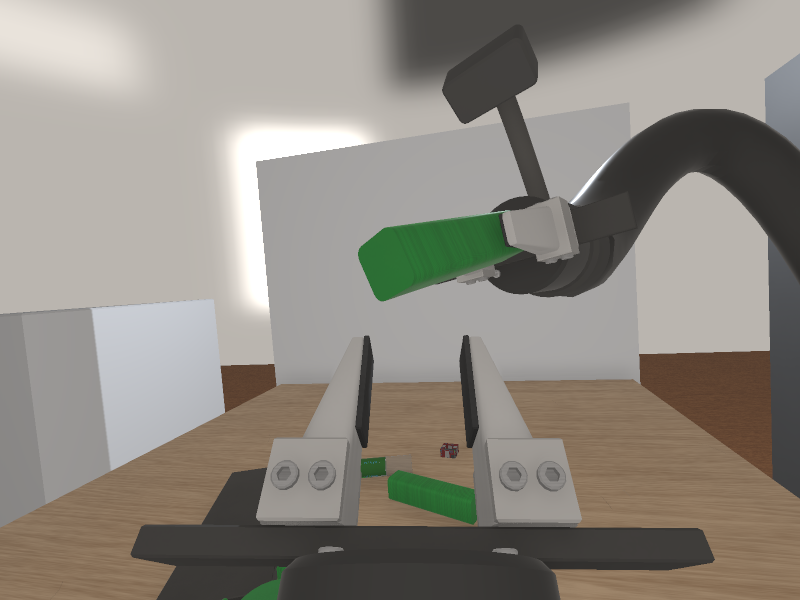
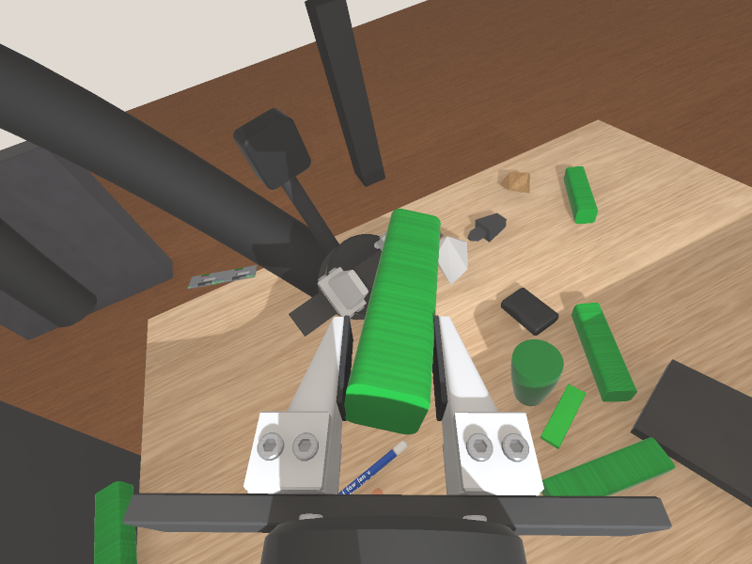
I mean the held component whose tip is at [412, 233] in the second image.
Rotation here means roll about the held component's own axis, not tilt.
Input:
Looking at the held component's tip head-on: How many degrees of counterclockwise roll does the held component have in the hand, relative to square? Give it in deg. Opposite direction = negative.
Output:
+10.0
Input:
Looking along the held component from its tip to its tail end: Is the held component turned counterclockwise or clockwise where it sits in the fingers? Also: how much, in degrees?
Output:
counterclockwise, 10.0°
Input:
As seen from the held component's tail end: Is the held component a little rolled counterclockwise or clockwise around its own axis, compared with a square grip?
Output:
clockwise
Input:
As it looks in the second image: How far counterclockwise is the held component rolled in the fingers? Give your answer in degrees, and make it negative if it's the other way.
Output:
-10.0
